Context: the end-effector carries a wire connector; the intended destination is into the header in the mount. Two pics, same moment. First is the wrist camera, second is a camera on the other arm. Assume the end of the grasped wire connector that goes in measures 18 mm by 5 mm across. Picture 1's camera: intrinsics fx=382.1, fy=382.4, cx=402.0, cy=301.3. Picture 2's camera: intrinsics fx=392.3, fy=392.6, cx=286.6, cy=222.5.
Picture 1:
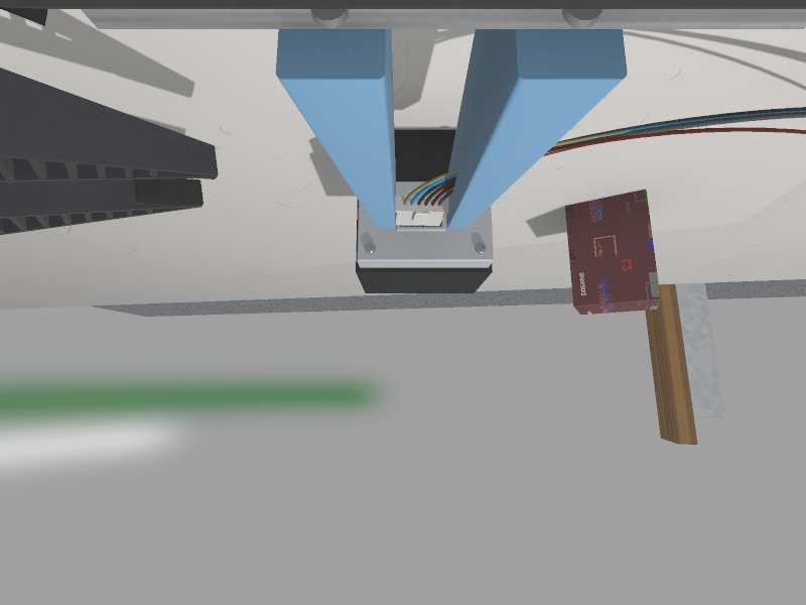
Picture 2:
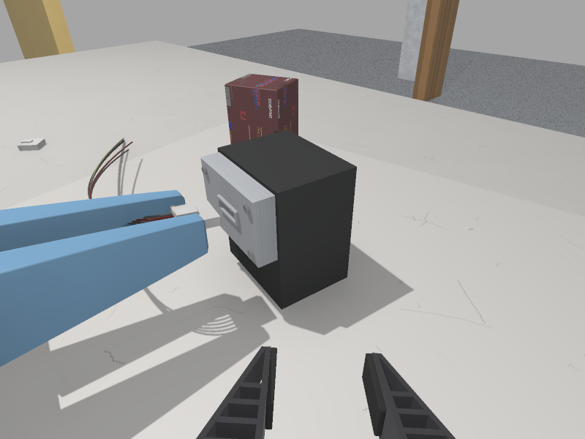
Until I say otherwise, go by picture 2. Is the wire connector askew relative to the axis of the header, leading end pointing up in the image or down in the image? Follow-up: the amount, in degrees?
down, 7°
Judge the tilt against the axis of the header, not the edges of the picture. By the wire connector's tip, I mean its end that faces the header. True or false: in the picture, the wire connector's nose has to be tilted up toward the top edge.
True
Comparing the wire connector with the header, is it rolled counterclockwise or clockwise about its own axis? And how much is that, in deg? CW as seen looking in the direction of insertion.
0°
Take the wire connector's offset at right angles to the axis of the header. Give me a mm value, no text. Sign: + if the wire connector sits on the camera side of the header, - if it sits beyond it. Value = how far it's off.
3.0
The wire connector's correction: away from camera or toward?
Away from the camera.
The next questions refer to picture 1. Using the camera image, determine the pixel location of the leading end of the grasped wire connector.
[417, 219]
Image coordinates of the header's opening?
[421, 220]
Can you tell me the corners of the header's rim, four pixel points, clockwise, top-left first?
[399, 215], [442, 215], [442, 226], [399, 226]
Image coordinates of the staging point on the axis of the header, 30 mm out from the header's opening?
[425, 187]
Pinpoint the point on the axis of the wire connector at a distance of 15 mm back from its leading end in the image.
[421, 207]
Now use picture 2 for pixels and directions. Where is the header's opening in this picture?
[226, 210]
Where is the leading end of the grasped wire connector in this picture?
[214, 212]
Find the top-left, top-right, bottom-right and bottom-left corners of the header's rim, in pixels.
[218, 198], [234, 214], [235, 223], [219, 207]
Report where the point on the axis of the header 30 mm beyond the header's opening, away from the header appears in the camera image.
[168, 229]
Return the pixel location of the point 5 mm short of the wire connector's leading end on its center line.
[204, 214]
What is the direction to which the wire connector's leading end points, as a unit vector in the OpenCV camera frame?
[0.87, -0.21, 0.45]
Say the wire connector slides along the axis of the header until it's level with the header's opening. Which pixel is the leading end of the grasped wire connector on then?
[227, 207]
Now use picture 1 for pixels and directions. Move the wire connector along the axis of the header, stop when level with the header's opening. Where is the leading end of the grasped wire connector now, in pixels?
[416, 226]
